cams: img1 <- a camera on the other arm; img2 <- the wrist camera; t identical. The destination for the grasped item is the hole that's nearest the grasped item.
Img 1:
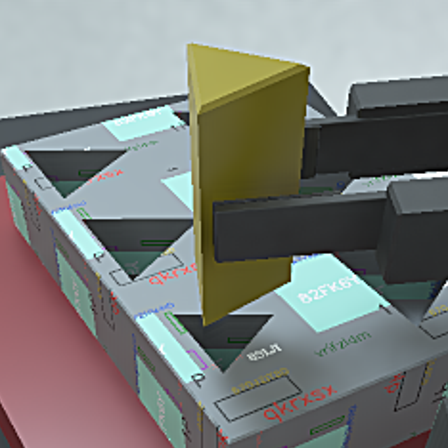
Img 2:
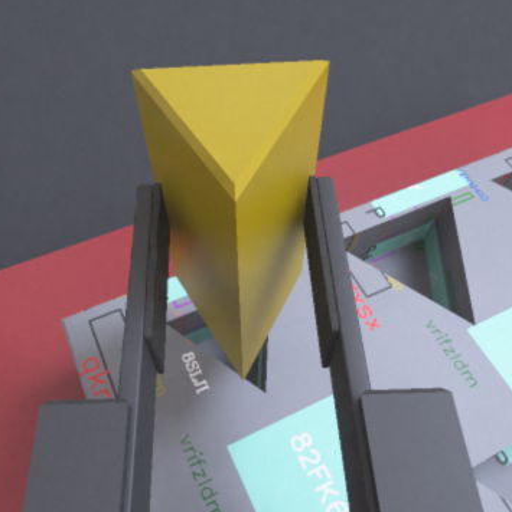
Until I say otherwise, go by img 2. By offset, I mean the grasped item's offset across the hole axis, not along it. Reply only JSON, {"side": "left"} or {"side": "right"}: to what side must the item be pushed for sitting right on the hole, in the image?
{"side": "left"}

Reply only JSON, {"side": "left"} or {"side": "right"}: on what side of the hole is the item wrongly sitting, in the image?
{"side": "right"}

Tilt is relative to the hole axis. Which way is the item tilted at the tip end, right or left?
Right

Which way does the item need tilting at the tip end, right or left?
Left

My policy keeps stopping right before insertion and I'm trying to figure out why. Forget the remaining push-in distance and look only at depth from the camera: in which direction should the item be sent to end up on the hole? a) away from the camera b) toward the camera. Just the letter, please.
a

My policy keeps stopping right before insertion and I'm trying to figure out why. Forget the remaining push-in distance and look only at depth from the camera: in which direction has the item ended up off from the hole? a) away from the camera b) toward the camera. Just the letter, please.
b

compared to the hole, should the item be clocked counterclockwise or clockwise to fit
counterclockwise

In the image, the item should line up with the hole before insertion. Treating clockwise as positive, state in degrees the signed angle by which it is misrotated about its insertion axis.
+24.1°
